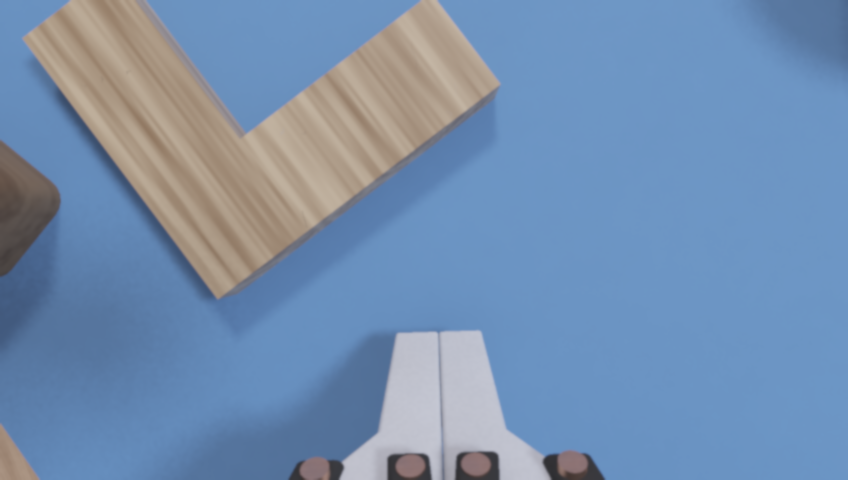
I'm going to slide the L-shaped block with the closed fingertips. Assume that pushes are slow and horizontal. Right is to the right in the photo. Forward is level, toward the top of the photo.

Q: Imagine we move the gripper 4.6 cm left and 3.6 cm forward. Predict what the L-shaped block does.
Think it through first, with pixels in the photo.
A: The push goes from [439, 366] to [238, 207].
In the photo, it goes mostly left.
The center of mass is at [259, 130].
The push's line passes below the center of mass.
Pushing left, below the center of mass, turns it clockwise.
Answer: It slides, and turns clockwise by about 25° (seen from above).

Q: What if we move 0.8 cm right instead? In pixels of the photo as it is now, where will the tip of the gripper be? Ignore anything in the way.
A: [473, 366]
